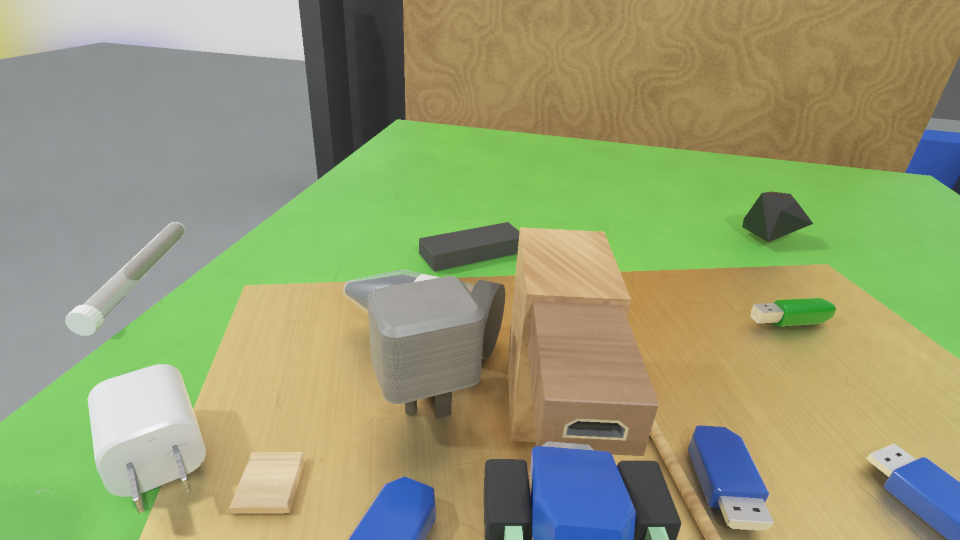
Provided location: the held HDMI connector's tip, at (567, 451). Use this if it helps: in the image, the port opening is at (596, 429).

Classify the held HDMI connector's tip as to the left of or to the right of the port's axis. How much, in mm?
8 mm left
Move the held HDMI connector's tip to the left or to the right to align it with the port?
Right
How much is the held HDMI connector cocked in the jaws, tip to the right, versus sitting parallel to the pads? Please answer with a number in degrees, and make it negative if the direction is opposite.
6
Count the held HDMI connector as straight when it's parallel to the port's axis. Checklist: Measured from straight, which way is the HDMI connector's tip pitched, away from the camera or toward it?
The tip is pitched 26° away from the camera.
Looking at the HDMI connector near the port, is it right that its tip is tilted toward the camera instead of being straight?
No
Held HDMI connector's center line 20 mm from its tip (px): (576, 491)
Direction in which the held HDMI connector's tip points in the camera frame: [0.07, -0.08, 0.99]
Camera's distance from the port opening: 14.7 cm
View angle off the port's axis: 48°
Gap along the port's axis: 7 mm
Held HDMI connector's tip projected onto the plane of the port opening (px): (564, 430)
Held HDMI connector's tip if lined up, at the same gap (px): (600, 450)
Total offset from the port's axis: 8 mm
